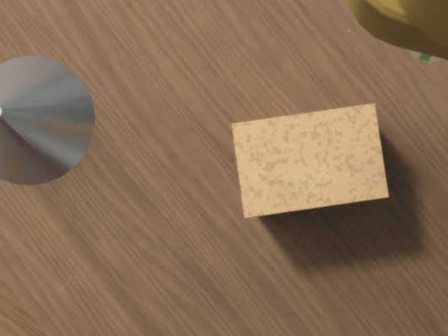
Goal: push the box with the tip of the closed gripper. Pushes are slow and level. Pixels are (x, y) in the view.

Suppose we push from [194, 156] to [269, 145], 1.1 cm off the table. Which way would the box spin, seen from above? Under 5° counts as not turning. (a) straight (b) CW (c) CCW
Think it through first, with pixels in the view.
In the view, it goes mostly right.
The center of mass is at [311, 162].
The push's line passes above the center of mass.
Pushing right, above the center of mass, turns it clockwise.
Answer: b
